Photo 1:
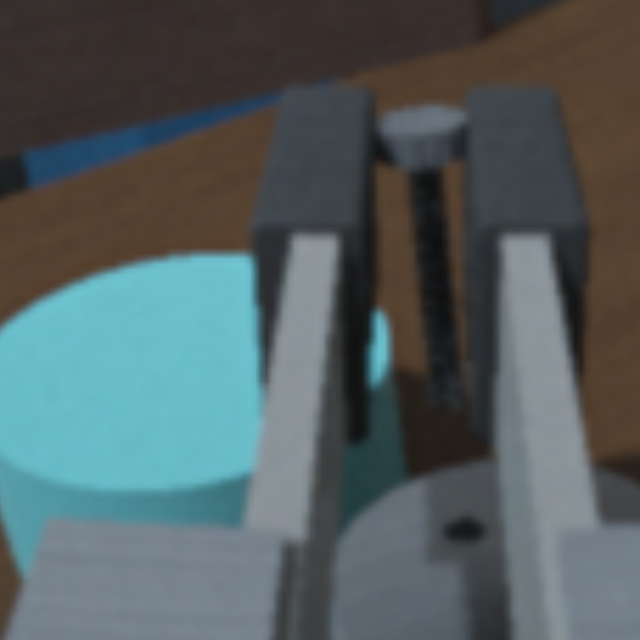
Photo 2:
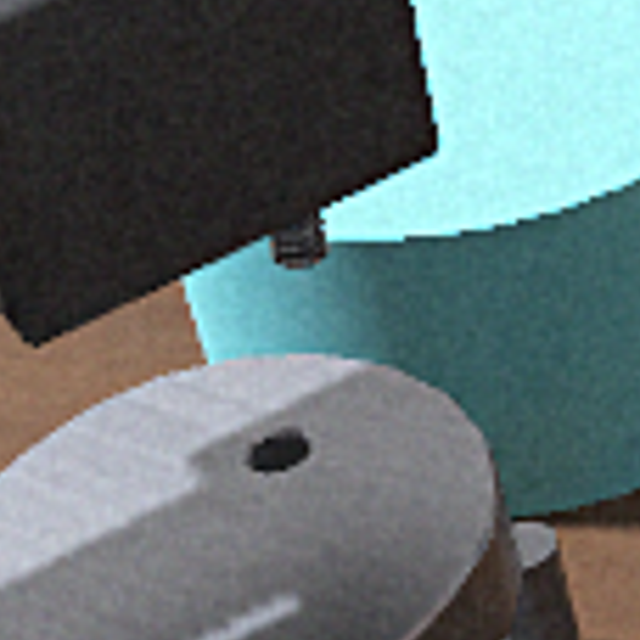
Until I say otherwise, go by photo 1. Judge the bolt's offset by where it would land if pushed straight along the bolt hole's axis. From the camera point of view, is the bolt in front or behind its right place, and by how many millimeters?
Behind, 5.7 mm

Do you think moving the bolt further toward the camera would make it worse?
No

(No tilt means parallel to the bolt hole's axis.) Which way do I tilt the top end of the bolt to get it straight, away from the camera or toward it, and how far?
Toward the camera, 7 degrees

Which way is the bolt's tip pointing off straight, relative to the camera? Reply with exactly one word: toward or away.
toward
